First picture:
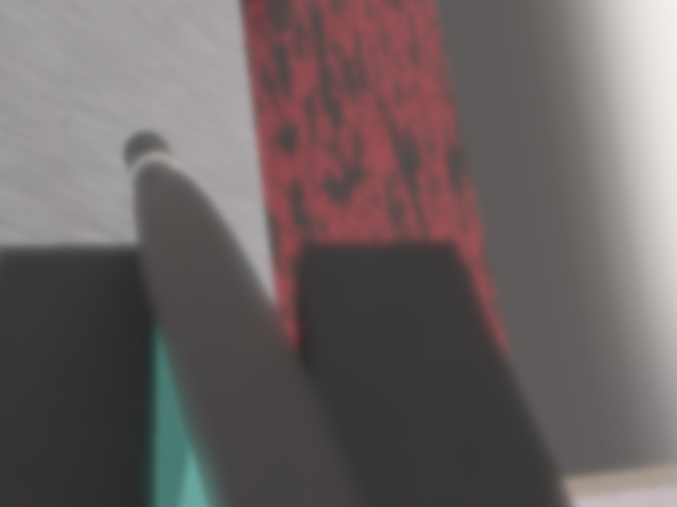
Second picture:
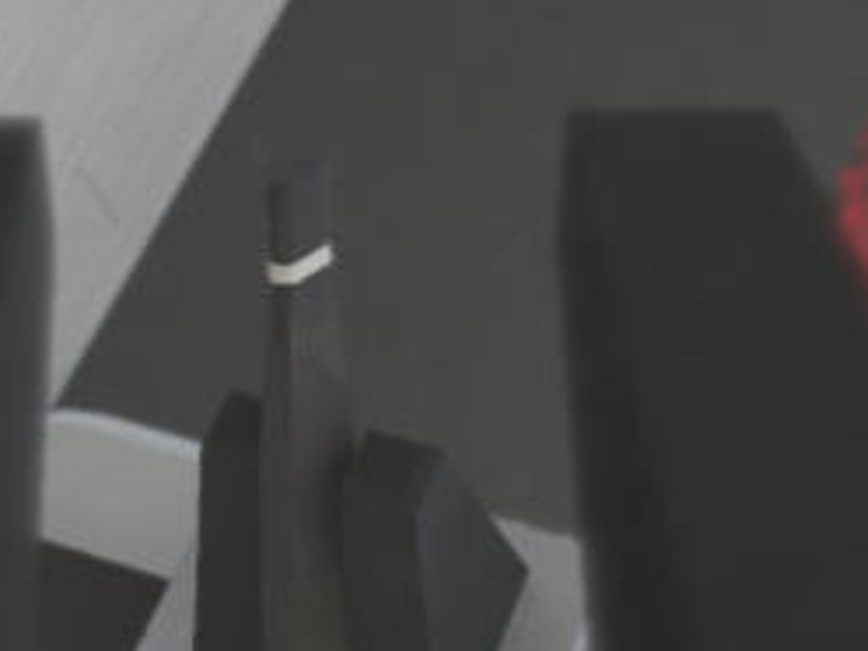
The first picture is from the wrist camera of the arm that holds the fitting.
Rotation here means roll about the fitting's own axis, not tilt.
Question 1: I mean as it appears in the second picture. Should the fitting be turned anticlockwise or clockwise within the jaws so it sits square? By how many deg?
anticlockwise, 14 deg
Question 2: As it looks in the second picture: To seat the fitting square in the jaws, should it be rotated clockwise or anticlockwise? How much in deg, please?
anticlockwise, 14 deg
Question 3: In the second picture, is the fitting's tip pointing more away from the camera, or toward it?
toward
